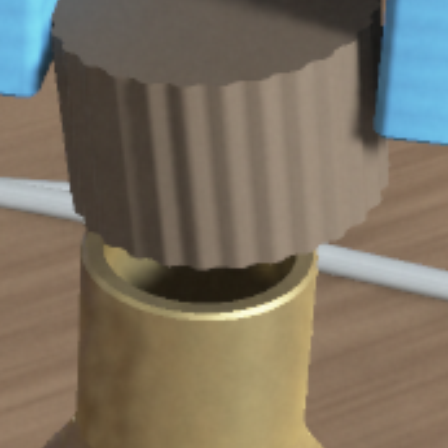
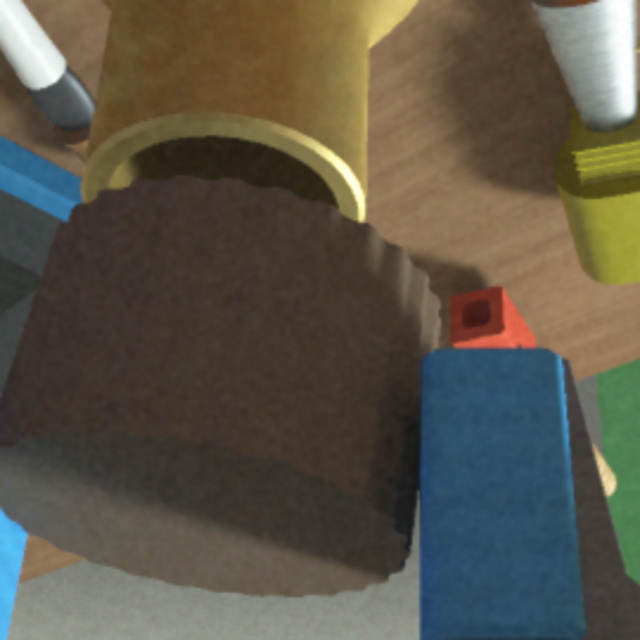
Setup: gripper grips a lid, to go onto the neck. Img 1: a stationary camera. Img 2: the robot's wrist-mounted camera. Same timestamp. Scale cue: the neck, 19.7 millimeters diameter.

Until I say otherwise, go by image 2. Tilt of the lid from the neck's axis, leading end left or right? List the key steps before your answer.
Leading end at (248, 297)
10 mm back along its center line: (217, 431)
If it were straight, that would be at (237, 431)
The difference has a component of 19.5 px left
At about 16.15 px/mm, that's 19.5 / 16.15 = 1.2 mm
Its back end leans asin(1.2 / 10) = 7° that way, so its leading end points right
Answer: Right
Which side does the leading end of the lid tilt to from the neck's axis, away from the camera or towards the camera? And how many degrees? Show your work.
If it were straight, the lid would be seen about 57° from end-on
It's seen about 60° from end-on
Its back end leans 60 - 57 = 3° away from the camera, so its leading end points towards the camera
Answer: Towards, 3°
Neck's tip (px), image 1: (200, 246)
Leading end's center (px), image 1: (230, 177)
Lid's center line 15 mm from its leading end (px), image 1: (216, 16)
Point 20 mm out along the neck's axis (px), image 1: (212, 35)
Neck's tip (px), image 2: (224, 212)
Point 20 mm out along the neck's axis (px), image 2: (198, 474)
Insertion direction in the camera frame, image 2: [0.00, -0.86, 0.51]
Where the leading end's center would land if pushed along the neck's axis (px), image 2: (255, 212)
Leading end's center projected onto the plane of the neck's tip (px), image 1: (226, 249)
